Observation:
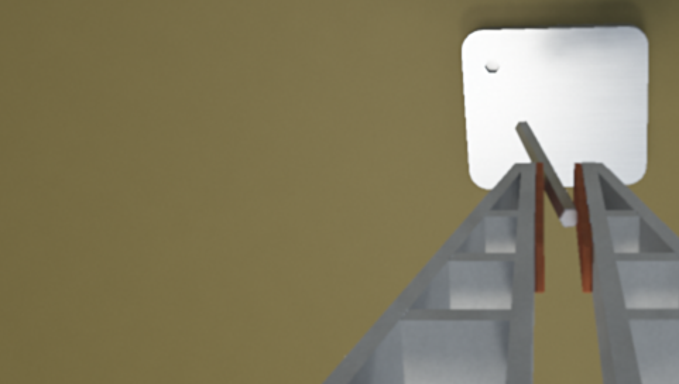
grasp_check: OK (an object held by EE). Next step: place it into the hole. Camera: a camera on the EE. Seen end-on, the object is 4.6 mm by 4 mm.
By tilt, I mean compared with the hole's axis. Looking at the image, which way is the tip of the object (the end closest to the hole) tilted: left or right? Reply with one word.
left
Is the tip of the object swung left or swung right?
It's swung left.
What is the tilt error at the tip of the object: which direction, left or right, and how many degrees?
Left, 11°
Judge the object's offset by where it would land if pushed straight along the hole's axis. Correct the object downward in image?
No
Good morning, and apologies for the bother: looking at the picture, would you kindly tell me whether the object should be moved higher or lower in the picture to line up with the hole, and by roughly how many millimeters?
Higher, by 6.1 mm
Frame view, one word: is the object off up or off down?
down
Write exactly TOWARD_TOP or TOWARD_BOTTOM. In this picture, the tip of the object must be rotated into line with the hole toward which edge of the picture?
TOWARD_BOTTOM
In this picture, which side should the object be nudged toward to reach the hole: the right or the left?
It should be nudged toward the left.
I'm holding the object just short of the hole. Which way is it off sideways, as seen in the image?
Right.
